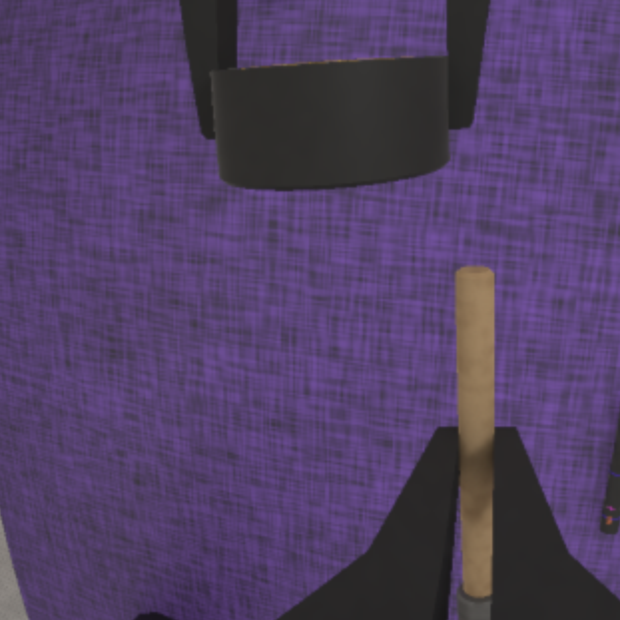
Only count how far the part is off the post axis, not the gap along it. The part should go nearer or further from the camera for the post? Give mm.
Nearer, 14.0 mm.

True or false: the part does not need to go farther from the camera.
True

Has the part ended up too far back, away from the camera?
Yes

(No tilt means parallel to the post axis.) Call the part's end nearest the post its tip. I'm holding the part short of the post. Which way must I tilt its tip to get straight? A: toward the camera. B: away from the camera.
A

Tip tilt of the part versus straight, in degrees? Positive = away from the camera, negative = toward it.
+4°

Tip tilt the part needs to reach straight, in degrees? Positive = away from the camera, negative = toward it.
-4°

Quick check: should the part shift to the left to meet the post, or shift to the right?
It should shift to the right.
